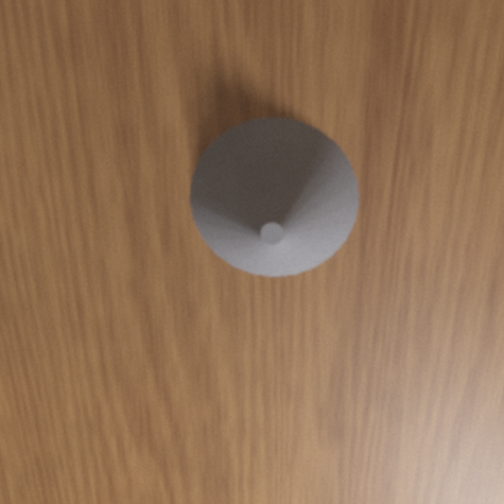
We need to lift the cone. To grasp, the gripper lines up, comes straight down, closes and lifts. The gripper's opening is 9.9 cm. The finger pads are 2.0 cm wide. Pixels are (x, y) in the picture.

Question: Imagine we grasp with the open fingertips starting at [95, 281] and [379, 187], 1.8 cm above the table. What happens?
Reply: It slips out of the fingers as they lift.
